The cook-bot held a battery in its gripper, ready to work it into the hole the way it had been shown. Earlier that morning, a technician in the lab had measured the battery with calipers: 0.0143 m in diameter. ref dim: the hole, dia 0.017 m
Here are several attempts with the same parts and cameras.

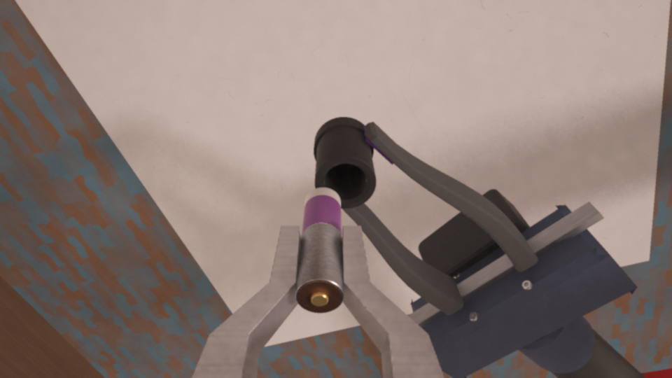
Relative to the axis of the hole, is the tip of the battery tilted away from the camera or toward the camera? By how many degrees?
0 degrees
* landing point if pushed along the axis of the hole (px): (323, 198)
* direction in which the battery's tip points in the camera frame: [-0.01, -0.53, 0.85]

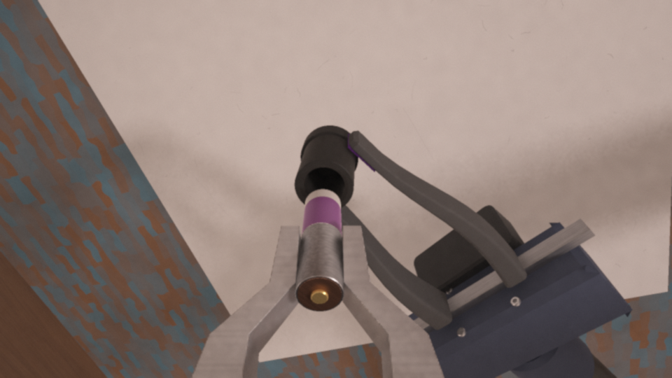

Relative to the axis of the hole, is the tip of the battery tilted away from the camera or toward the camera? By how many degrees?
0 degrees
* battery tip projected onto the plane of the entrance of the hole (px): (324, 196)
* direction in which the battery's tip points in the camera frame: [-0.01, -0.49, 0.87]

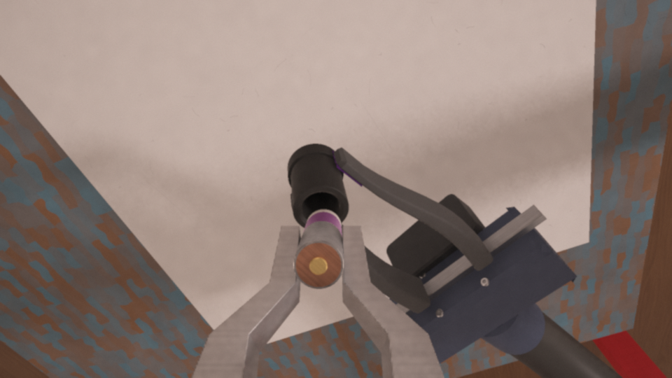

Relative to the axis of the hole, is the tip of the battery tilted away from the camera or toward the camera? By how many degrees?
away, 27 degrees
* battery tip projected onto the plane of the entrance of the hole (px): (321, 209)
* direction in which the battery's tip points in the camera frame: [0.00, -0.12, 0.99]

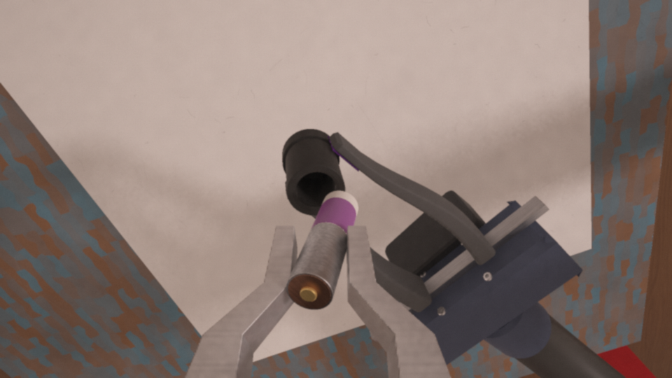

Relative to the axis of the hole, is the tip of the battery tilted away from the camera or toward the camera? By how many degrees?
away, 5 degrees
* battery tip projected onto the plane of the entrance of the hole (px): (337, 193)
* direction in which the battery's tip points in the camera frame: [0.20, -0.47, 0.86]
